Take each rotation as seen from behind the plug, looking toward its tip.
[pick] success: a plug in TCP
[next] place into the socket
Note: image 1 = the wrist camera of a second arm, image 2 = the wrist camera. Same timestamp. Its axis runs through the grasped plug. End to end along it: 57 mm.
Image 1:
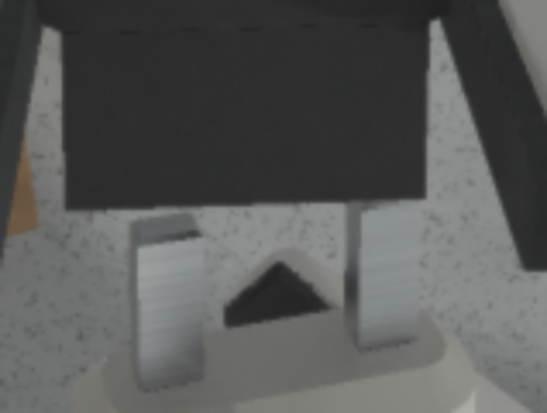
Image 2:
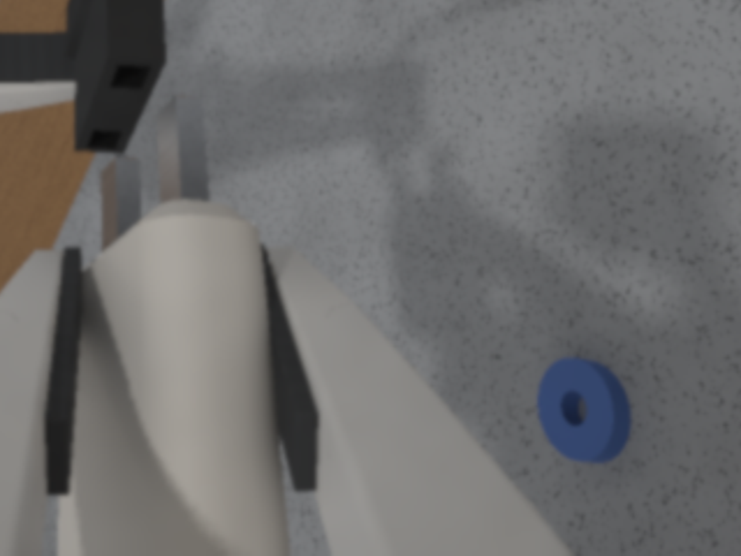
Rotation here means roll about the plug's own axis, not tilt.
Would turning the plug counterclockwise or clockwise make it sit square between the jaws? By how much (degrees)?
Counterclockwise, 21.9°
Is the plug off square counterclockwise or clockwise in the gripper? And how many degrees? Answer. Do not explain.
Clockwise, 21.9°
